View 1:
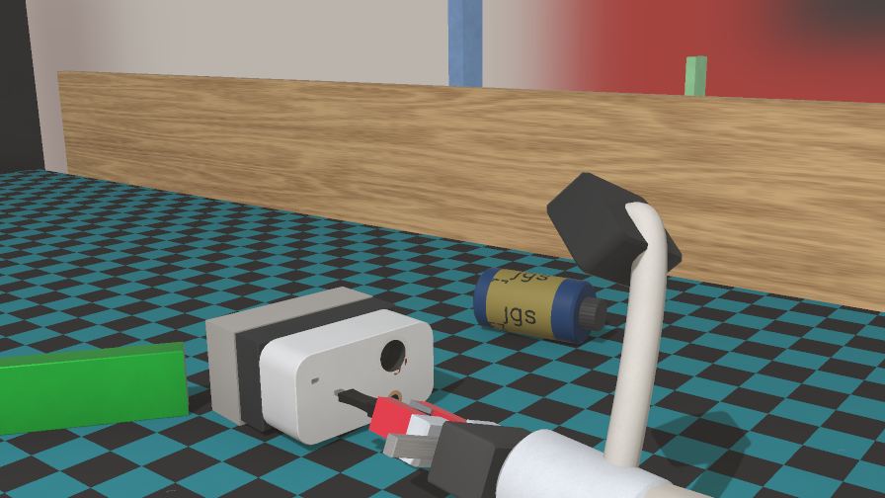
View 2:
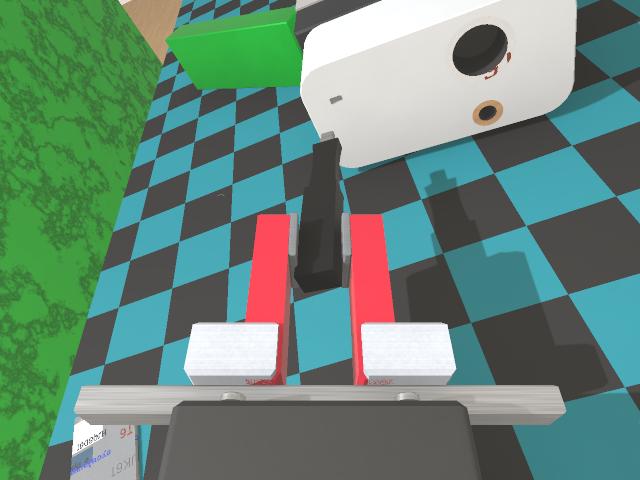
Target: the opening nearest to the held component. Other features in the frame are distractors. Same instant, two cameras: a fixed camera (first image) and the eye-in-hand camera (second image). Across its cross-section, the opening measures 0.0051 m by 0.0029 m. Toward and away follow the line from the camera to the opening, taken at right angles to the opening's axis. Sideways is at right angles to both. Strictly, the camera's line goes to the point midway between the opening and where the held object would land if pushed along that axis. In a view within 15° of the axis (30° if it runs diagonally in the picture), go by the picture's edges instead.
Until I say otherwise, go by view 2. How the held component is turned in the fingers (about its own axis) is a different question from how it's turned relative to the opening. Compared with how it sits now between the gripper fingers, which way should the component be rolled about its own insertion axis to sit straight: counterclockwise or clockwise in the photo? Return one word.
clockwise
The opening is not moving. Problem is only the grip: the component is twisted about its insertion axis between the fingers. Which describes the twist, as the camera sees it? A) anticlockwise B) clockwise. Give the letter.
A
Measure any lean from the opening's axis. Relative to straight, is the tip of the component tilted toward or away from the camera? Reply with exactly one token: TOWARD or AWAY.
AWAY
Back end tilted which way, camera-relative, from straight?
Toward the camera.
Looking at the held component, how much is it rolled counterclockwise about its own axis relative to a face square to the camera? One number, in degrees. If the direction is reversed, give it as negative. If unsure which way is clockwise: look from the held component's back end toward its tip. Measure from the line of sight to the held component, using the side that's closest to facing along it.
23
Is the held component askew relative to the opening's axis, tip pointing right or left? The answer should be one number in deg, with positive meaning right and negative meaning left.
2
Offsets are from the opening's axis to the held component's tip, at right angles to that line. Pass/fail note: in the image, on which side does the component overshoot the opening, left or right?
Left
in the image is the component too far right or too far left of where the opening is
too far left
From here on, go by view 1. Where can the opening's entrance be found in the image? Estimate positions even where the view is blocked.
[315, 381]
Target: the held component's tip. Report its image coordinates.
[337, 391]
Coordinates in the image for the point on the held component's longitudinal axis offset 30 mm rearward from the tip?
[373, 405]
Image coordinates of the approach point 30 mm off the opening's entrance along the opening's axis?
[349, 396]
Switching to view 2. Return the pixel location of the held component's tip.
[328, 135]
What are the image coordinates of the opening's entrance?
[336, 99]
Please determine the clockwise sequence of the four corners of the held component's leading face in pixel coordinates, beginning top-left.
[320, 133], [333, 130], [335, 136], [323, 139]
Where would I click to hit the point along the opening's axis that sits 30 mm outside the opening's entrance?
[336, 146]
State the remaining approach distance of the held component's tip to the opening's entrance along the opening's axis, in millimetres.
23.8 mm
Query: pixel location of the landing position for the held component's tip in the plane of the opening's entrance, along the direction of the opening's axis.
[328, 98]
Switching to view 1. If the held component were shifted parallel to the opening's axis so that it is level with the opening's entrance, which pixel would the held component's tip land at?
[310, 379]
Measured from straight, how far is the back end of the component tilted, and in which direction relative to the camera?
2°, toward the camera
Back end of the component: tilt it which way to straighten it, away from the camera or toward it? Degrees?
Away from the camera, 2°
